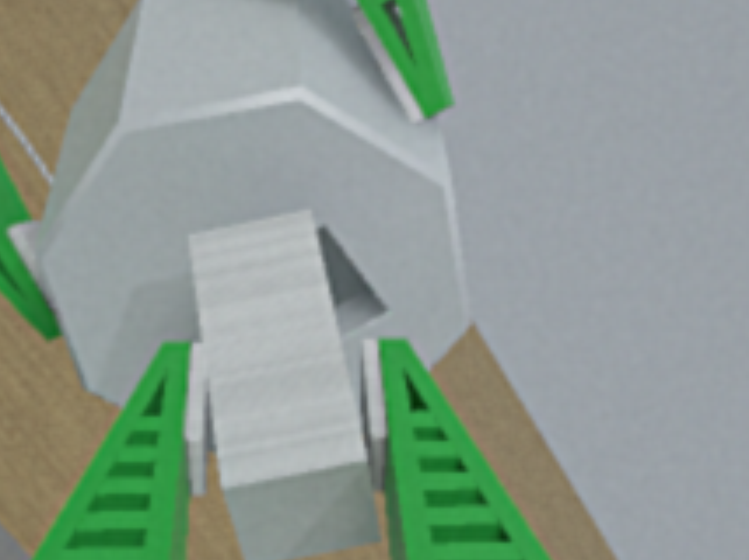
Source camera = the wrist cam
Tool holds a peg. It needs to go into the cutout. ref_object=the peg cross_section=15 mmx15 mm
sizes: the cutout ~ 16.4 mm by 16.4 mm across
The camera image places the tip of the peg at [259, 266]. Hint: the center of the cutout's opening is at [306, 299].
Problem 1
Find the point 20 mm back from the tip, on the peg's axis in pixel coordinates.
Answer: [281, 386]
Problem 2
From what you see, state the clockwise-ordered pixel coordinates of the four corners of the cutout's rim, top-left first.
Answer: [222, 286], [324, 227], [389, 312], [289, 366]
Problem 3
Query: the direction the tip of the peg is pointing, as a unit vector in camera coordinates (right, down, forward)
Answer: [-0.12, -0.74, 0.66]
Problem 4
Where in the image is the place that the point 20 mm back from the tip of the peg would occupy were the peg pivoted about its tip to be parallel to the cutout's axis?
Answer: [258, 362]
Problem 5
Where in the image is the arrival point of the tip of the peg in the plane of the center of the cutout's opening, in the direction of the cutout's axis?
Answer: [260, 223]
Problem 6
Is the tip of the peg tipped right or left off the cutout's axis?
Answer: left
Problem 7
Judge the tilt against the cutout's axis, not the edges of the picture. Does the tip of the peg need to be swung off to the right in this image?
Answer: Yes.
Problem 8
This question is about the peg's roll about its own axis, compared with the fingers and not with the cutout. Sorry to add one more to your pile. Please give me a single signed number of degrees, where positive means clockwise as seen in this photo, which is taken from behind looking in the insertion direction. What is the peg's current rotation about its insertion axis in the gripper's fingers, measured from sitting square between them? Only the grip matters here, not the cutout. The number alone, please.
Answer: -8
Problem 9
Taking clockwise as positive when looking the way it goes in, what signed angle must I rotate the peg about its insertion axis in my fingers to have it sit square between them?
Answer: 8°
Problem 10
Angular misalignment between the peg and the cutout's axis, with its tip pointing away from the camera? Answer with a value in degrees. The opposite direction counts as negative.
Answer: -11
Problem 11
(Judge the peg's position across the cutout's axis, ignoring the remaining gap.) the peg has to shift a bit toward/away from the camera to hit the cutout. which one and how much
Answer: away, 12.0 mm
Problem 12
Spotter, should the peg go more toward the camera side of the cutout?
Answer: No
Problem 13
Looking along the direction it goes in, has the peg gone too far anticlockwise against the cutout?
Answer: No
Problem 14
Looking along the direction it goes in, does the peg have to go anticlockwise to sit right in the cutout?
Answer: Yes
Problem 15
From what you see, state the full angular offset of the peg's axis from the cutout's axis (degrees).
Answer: 13
